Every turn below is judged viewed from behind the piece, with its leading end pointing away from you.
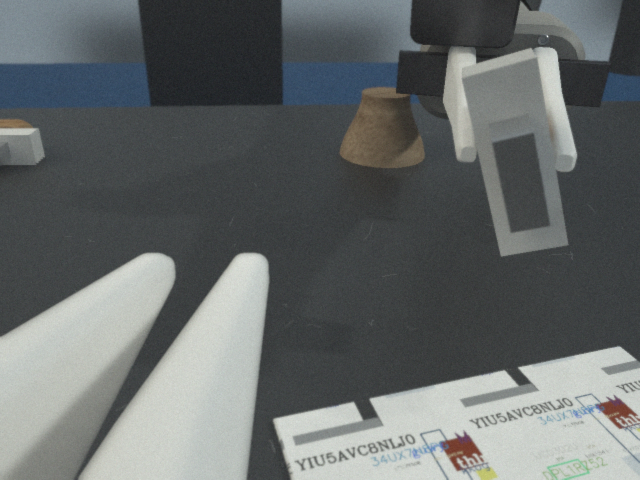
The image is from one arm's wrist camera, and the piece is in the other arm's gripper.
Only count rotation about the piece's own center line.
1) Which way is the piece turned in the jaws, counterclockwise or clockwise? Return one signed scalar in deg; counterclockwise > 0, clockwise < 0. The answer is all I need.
-19.7

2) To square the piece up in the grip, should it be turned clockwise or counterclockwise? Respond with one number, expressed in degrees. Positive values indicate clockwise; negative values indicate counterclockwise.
-19.7

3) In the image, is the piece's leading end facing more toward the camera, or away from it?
Toward
